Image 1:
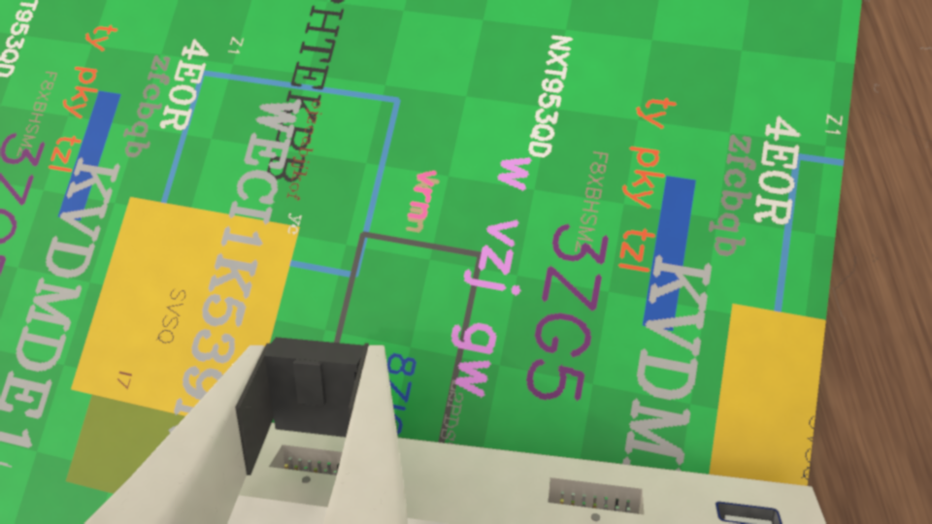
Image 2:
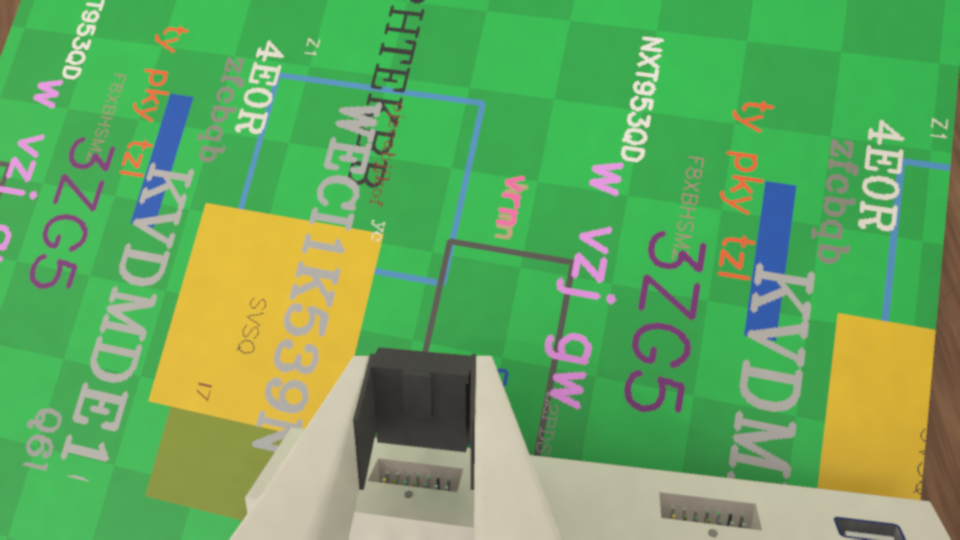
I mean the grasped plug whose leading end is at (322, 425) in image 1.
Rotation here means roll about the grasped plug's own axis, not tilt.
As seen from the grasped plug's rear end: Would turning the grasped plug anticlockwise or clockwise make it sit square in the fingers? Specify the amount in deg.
9.7° anticlockwise
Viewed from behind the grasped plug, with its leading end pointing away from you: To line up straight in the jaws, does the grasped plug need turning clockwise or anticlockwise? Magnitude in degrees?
9.7° anticlockwise
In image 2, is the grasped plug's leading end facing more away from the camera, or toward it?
Away
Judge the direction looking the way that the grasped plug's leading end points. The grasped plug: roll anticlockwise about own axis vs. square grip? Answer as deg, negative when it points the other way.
-9.7
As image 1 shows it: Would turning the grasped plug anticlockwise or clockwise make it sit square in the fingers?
Anticlockwise
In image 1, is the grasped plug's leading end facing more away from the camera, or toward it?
Away
